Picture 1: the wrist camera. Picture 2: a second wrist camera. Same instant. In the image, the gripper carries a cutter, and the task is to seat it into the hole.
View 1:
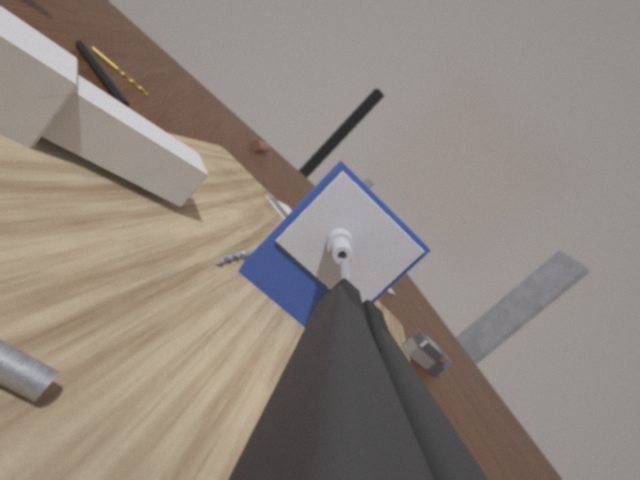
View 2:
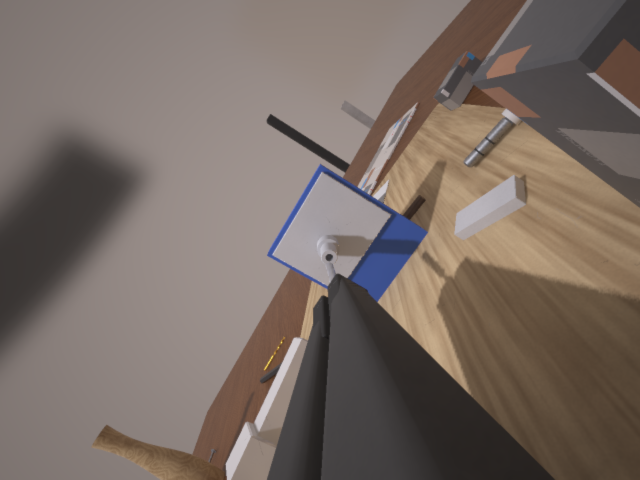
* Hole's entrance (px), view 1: [342, 255]
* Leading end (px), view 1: [344, 263]
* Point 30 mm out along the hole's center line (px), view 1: [347, 281]
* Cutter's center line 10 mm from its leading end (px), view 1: [344, 274]
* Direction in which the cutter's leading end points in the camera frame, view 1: [0.02, -0.35, 0.94]
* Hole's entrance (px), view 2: [329, 257]
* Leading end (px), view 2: [329, 265]
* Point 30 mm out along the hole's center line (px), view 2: [332, 279]
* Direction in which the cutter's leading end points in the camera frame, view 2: [-0.09, -0.30, 0.95]
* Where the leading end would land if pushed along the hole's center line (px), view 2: [328, 257]
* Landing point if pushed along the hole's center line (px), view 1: [342, 254]

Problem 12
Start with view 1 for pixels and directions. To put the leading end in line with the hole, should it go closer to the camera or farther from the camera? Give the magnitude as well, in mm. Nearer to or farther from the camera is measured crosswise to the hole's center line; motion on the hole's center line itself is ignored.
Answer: 0.5 mm farther
